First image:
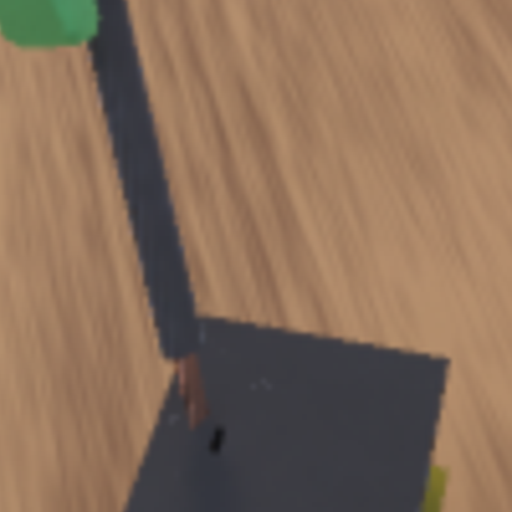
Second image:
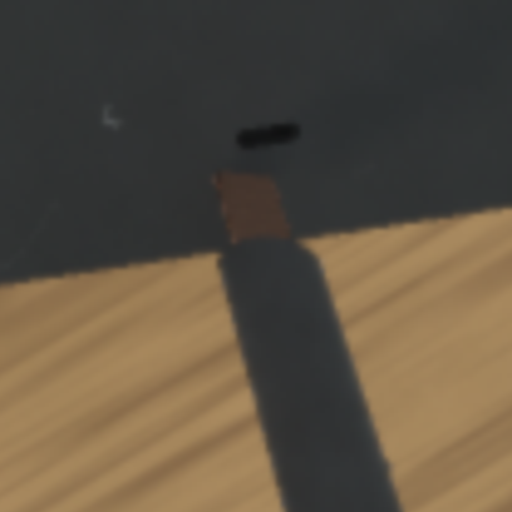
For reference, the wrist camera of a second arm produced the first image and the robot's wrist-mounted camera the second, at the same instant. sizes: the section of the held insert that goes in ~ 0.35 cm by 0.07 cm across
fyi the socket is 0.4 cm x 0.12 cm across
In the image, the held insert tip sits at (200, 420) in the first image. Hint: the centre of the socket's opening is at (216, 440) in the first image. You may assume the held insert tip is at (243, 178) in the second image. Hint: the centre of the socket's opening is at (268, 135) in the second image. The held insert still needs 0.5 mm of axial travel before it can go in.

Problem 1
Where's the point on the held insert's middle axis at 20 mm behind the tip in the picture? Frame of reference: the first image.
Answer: (159, 246)
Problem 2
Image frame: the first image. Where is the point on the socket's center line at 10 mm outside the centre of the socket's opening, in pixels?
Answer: (222, 368)
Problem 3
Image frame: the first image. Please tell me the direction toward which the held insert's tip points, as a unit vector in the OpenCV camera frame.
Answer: [0.26, 0.87, 0.41]
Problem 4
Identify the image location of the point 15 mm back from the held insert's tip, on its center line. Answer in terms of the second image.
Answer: (290, 336)
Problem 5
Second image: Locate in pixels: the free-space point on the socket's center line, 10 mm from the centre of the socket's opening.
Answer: (336, 181)
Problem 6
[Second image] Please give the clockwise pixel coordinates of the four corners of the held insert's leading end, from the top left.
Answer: (216, 170), (273, 177), (271, 187), (213, 180)
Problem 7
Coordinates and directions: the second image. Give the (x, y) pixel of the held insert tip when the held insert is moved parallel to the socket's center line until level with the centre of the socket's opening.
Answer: (240, 176)
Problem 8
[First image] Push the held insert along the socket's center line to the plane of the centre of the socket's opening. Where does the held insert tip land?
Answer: (199, 424)
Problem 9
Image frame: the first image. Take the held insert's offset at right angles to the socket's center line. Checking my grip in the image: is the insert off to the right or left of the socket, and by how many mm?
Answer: Left, 2 mm
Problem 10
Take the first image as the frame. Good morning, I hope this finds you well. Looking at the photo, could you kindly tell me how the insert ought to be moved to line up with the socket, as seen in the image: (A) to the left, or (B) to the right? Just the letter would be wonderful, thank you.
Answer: B
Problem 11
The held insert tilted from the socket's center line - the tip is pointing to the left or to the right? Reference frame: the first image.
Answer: right
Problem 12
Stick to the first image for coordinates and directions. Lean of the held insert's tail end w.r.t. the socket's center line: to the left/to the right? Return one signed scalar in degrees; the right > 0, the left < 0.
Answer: -15
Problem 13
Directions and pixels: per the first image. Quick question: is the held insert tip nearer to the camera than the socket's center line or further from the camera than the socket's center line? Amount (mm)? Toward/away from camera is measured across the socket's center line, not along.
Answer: further, 2 mm
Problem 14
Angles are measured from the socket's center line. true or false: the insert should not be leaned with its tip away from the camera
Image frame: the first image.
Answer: false
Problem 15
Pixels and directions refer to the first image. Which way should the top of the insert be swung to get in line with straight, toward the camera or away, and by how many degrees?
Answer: Toward the camera, 16°
